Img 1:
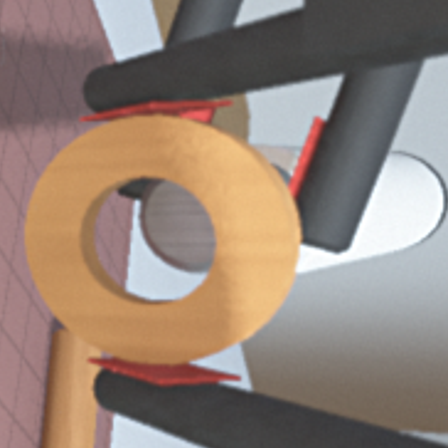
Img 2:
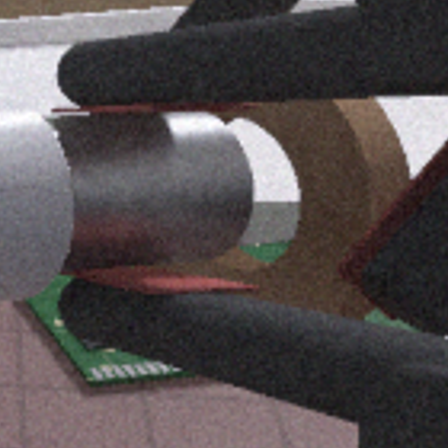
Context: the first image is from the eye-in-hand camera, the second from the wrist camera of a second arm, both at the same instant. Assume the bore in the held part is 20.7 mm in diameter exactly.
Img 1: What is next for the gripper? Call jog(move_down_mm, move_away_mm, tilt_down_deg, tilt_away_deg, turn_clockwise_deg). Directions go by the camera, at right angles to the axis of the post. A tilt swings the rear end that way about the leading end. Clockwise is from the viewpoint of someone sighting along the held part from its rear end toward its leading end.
jog(-2.9, -3.1, -2, 2, 0)
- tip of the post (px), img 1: (193, 216)
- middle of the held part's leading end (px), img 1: (158, 237)
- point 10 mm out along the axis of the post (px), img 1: (169, 218)
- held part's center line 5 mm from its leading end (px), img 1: (146, 240)
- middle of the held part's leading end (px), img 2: (230, 192)
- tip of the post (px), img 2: (204, 184)
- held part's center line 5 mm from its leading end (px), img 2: (262, 188)
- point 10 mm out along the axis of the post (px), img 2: (270, 179)
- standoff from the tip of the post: 8 mm
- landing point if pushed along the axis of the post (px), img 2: (181, 196)
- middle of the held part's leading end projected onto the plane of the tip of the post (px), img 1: (176, 235)
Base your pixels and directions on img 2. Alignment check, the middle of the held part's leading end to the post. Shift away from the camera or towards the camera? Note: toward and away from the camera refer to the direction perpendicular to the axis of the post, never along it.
towards
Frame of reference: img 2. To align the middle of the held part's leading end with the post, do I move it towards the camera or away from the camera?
towards
